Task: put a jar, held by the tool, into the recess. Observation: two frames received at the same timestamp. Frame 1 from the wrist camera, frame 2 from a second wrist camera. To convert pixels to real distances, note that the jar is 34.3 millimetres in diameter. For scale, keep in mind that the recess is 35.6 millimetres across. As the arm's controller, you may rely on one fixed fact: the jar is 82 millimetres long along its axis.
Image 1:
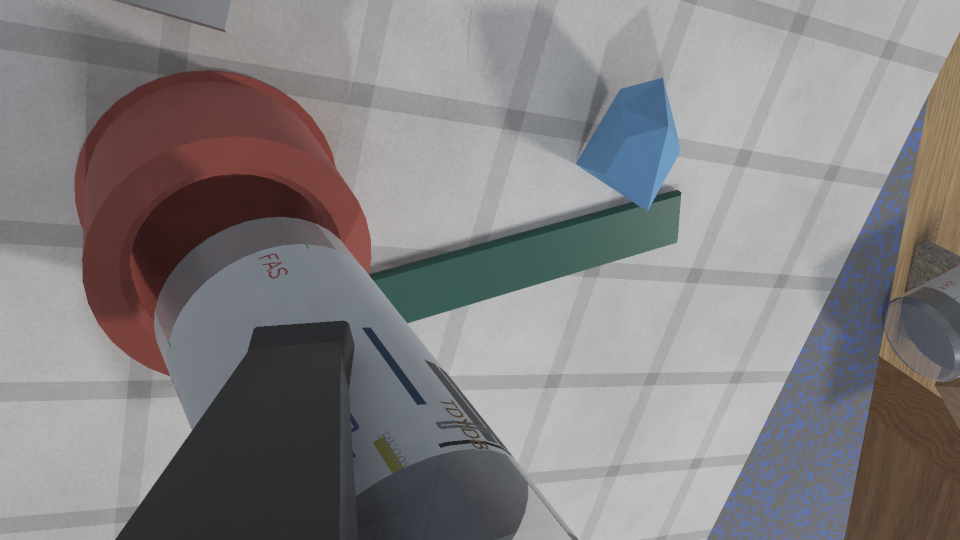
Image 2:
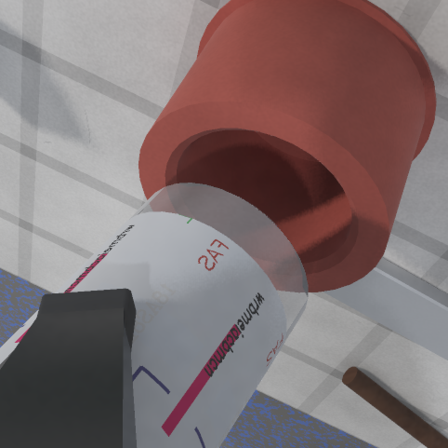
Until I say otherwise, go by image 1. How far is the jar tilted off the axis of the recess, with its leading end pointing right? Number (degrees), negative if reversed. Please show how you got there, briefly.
Leading end at [258, 300]
50 mm back along its center line: [388, 521]
If it were straight, that would be at [328, 510]
The difference has a component of 56.5 px right
At about 8.51 px/mm, that's 56.5 / 8.51 = 6.6 mm
Its back end leans asin(6.6 / 50) = 8° that way, so its leading end points left
Answer: -8
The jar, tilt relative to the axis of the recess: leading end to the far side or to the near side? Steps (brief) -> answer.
If it were straight, the jar would be seen about 31° from end-on
It's seen about 40° from end-on
Its back end leans 40 - 31 = 9° to the far side, so its leading end points to the near side
Answer: near side
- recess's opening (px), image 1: [237, 269]
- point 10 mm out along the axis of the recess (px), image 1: [245, 296]
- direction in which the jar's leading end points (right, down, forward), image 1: [-0.52, -0.53, 0.67]
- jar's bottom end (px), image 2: [226, 256]
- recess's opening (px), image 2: [258, 208]
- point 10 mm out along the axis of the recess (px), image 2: [240, 247]
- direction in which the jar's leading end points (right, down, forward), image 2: [0.47, -0.60, 0.65]
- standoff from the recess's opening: 12.7 mm
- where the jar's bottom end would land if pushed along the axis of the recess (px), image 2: [250, 207]
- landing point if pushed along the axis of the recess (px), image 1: [247, 265]
